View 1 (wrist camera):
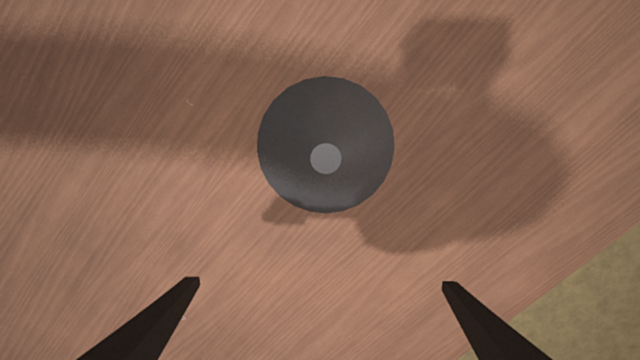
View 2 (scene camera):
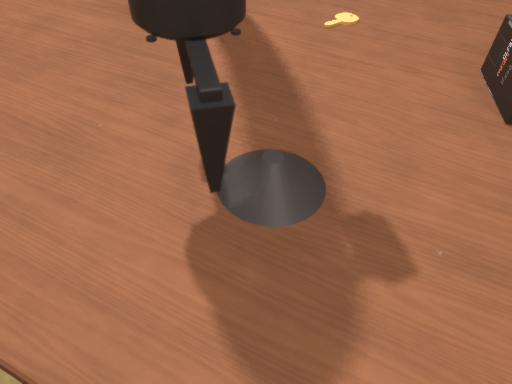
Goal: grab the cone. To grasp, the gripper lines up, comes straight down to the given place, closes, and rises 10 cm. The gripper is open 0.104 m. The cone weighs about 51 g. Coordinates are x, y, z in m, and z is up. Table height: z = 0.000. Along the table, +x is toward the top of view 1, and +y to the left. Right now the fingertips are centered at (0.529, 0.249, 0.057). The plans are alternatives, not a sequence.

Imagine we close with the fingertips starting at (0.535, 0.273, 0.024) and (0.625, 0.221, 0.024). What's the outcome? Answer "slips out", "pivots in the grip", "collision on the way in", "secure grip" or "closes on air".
slips out

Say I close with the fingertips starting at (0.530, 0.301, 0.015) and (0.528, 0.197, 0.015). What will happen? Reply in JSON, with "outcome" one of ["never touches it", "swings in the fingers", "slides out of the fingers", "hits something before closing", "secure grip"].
{"outcome": "never touches it"}
